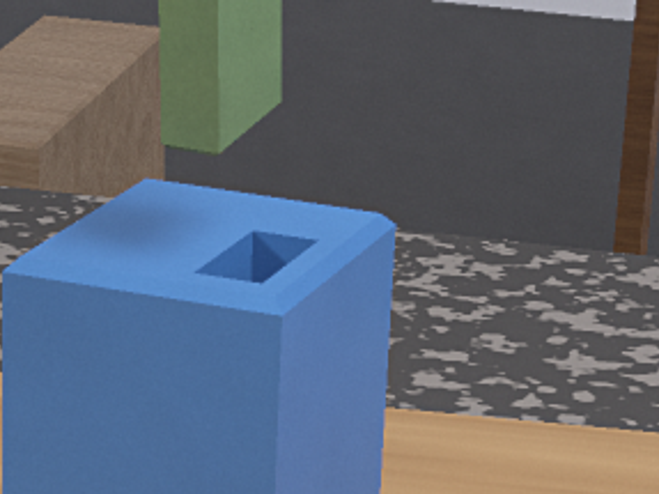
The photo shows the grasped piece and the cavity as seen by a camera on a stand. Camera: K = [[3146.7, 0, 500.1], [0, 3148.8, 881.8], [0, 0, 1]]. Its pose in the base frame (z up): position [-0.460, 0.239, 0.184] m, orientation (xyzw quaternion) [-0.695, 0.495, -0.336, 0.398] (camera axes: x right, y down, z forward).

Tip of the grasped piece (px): (222, 127)
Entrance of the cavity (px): (257, 256)
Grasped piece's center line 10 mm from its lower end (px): (221, 55)
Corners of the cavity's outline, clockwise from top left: (193, 272), (252, 230), (318, 240), (262, 283)
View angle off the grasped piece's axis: 70°
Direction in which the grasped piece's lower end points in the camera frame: [-0.04, 0.83, 0.55]
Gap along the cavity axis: 16.2 mm
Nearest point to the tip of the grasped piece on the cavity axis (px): (261, 138)
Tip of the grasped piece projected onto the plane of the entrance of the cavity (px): (218, 245)

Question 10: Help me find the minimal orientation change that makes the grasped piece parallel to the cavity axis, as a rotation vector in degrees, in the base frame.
[0, 6, 0]

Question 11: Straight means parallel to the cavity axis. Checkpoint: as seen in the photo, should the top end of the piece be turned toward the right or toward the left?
right

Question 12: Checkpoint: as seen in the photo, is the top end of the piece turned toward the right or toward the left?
left

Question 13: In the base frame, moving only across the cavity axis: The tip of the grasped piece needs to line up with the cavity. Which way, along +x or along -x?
-x

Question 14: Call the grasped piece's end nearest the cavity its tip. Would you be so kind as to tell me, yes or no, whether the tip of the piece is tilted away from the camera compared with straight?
Yes

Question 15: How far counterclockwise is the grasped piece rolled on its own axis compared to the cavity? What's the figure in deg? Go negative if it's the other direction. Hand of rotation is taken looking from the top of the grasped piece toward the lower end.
-2

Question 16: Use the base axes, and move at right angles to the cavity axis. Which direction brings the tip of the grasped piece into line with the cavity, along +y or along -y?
-y

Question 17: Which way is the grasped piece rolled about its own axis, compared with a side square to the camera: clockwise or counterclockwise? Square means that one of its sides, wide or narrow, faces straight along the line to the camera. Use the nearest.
Clockwise

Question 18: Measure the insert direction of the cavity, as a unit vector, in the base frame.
[0.00, 0.00, -1.00]

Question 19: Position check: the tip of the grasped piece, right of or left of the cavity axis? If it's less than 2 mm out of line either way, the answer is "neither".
Left

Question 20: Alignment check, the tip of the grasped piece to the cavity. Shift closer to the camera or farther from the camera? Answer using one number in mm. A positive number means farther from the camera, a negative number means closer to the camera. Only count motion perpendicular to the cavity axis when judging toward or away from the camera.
-4.4
